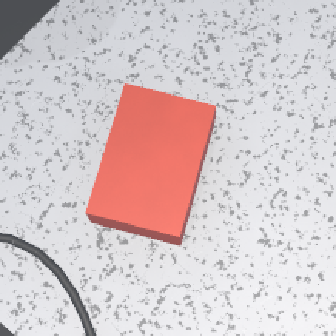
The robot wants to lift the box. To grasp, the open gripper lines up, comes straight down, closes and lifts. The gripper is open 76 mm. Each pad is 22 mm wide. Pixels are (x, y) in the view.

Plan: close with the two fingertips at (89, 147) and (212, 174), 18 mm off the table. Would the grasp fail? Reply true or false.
false
